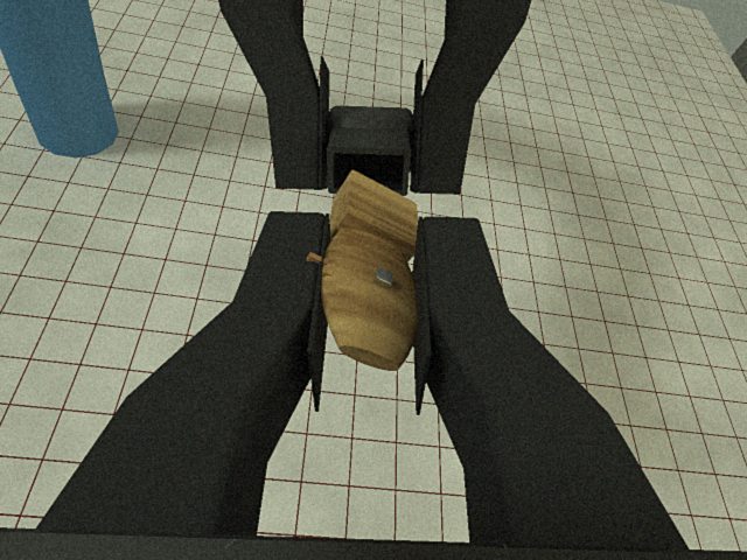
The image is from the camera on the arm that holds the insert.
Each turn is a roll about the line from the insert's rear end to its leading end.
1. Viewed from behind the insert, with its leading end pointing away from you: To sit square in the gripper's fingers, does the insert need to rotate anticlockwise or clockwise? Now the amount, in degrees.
Anticlockwise, 29 degrees

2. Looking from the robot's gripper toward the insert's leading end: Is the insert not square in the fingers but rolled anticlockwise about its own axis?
No
